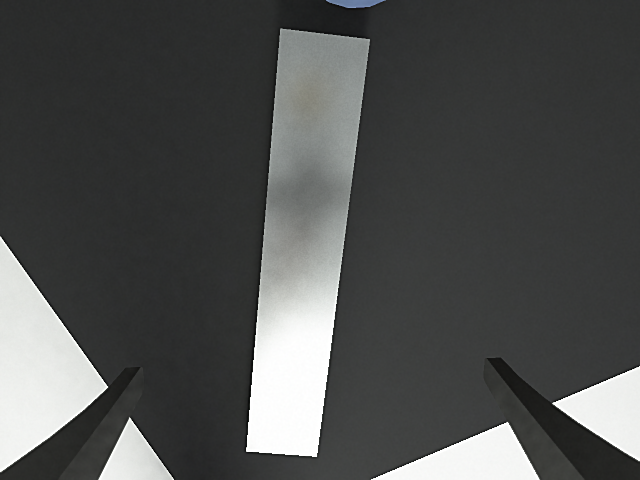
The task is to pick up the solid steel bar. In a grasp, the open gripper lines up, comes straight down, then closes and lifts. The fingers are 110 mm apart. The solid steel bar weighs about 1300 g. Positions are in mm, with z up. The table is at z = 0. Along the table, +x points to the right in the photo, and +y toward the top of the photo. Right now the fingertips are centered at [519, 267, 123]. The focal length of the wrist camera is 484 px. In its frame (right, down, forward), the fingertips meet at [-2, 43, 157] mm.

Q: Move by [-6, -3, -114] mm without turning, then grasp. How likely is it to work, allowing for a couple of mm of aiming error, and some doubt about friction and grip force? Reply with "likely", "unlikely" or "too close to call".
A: likely
